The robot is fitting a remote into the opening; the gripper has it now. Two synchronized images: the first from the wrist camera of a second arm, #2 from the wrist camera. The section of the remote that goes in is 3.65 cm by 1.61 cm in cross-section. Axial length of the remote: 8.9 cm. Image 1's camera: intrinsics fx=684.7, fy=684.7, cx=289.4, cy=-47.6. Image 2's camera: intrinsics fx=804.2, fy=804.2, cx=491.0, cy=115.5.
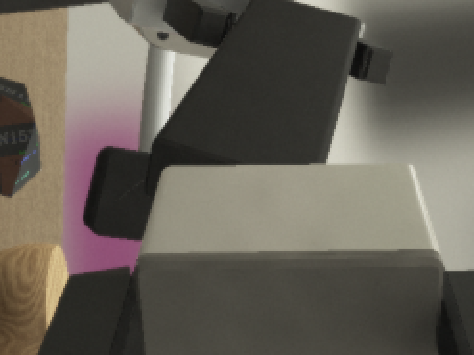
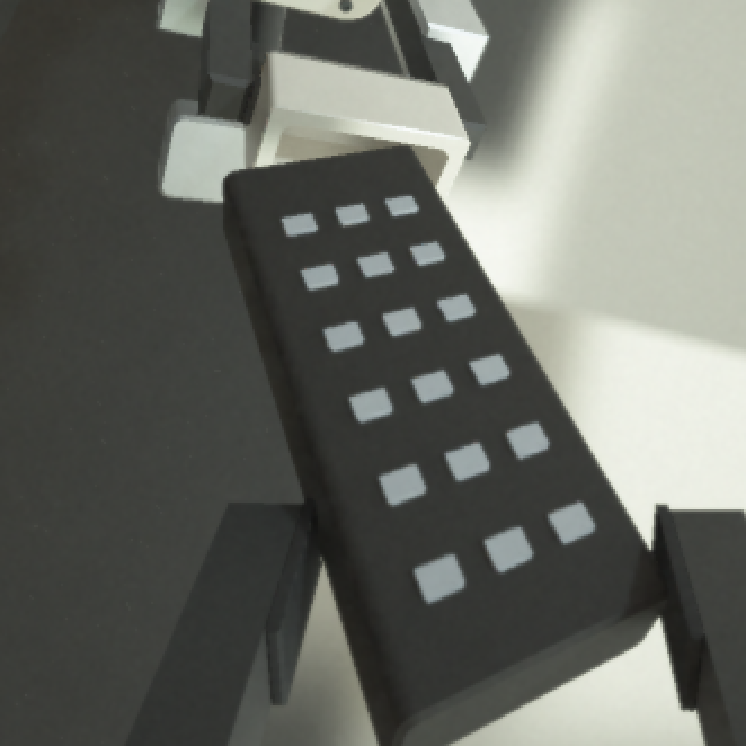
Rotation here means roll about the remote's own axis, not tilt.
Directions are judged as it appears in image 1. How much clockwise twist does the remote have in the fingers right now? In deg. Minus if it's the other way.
-11

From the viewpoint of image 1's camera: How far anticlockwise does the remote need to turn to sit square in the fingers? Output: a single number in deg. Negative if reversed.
-11

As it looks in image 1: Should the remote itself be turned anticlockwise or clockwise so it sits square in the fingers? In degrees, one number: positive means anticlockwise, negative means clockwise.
-11
